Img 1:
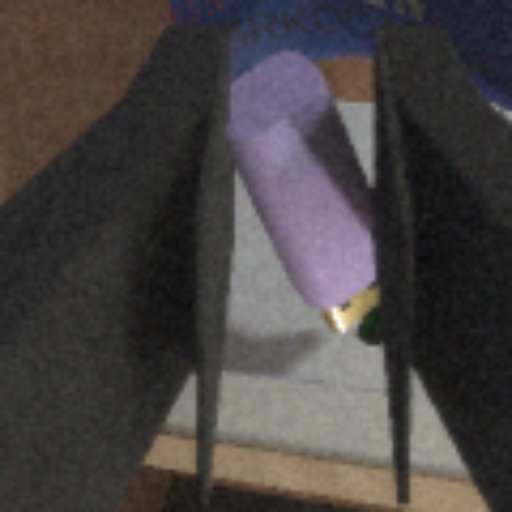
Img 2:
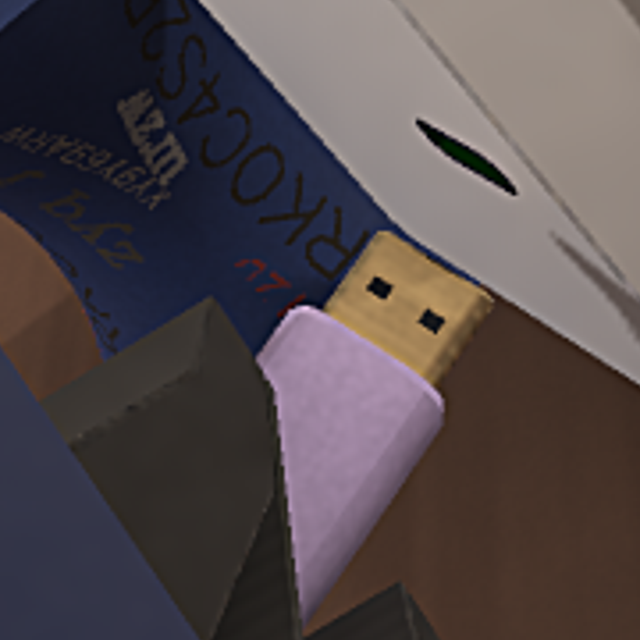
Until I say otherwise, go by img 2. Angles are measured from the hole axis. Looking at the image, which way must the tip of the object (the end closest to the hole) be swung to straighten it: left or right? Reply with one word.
right

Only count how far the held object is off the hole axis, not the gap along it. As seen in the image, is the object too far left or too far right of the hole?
Too far right

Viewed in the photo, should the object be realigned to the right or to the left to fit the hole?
Left

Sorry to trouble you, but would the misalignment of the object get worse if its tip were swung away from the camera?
Yes

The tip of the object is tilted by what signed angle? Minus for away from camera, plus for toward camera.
-7.3°

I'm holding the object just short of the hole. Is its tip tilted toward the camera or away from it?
Away from the camera.

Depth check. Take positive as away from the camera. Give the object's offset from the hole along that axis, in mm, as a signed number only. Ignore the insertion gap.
-5.4

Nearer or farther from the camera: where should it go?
farther

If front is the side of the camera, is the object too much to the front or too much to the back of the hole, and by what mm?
Too much to the front, 5.4 mm.
